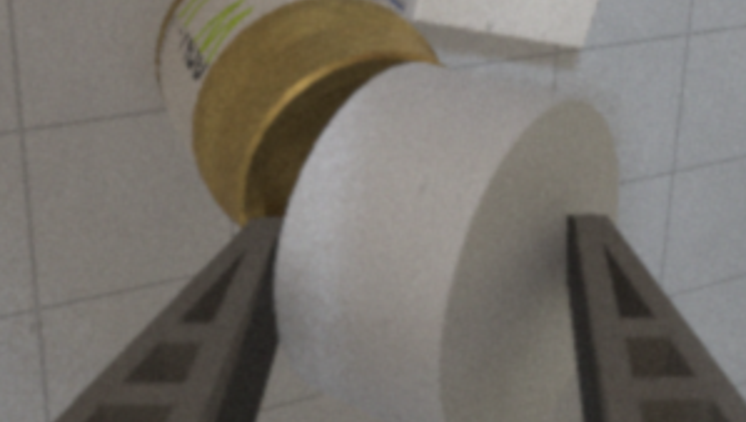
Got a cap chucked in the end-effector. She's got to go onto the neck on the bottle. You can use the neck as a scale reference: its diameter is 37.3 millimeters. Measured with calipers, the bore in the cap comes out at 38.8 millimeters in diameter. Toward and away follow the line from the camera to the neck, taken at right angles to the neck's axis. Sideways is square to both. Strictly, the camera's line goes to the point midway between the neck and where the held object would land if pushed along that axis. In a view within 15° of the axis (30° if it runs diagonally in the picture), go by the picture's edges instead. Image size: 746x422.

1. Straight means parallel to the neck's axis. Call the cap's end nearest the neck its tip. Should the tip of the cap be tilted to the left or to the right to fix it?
The tip should be tilted to the right.

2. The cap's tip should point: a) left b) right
b
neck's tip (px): (370, 178)
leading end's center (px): (388, 224)
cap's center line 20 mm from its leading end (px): (520, 270)
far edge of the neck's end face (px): (431, 256)
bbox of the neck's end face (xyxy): [244, 58, 483, 291]
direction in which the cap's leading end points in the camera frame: [-0.85, -0.15, 0.51]
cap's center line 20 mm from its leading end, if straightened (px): (453, 309)
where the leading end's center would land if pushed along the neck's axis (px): (358, 186)
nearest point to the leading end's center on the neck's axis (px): (401, 215)
